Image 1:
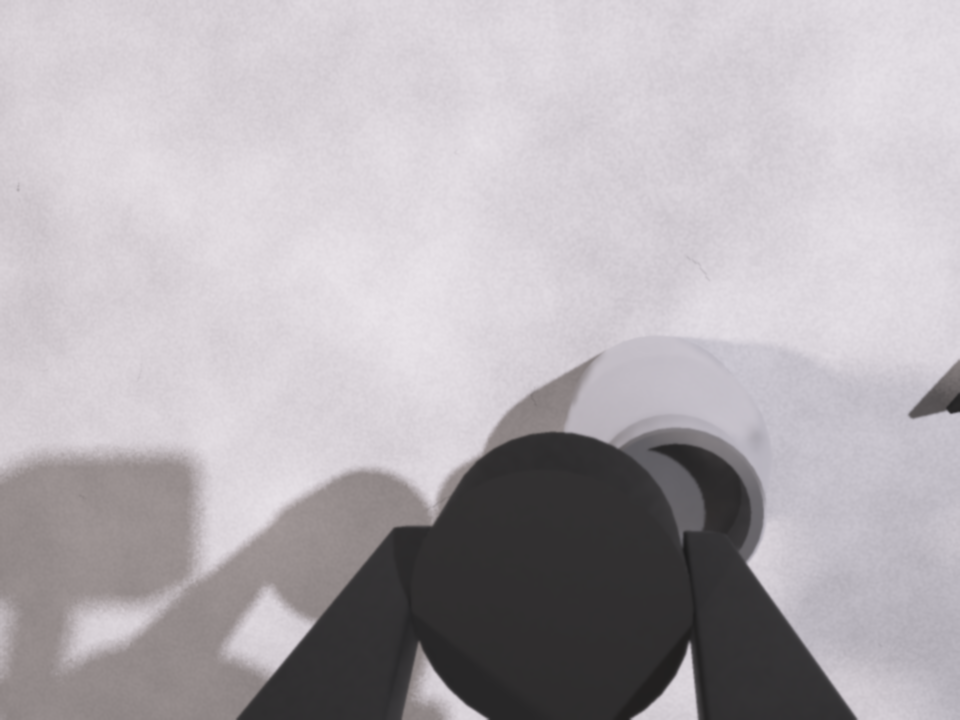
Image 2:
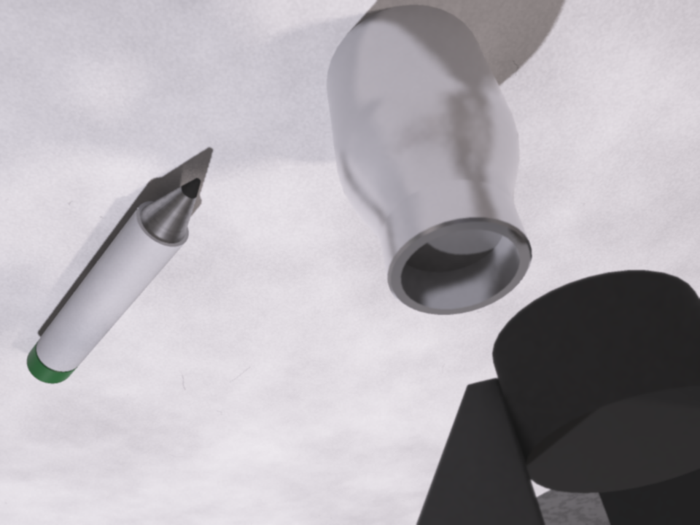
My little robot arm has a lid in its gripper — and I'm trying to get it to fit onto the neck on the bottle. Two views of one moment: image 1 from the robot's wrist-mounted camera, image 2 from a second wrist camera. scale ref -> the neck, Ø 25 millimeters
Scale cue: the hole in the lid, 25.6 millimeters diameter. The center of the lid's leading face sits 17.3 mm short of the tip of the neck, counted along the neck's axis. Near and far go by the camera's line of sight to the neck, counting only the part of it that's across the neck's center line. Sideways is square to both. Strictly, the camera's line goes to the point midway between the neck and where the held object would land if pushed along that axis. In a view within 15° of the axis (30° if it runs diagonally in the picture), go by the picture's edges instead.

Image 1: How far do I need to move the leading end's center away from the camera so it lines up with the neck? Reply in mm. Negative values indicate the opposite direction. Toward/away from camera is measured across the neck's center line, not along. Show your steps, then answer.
Image 1: leading end at [558, 546], neck at [677, 512]
Image 2: leading end at [591, 335], neck at [460, 272]
Let g be the gap along the axis, d the offset away from image 1's camera, and s the offset to the right in image 1
s ≈ -16.0 mm
In image 1 it looks 1.3 mm out along the axis: 0.32 g + 0.93 d + 0.19 s = 1.3
In image 2 it looks 14.3 mm out along the axis: 0.78 g - 0.63 d = 14.3
Solving: g = 17.3 mm, d = -1.3 mm
Final answer: 1.3
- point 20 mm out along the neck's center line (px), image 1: [690, 566]
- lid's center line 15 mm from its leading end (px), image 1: [549, 596]
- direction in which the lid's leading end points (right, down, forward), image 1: [0.17, -0.14, 0.98]
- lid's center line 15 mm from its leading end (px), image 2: [633, 428]
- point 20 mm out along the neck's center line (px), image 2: [489, 372]
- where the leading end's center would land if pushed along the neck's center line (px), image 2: [554, 251]
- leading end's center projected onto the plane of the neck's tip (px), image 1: [565, 503]
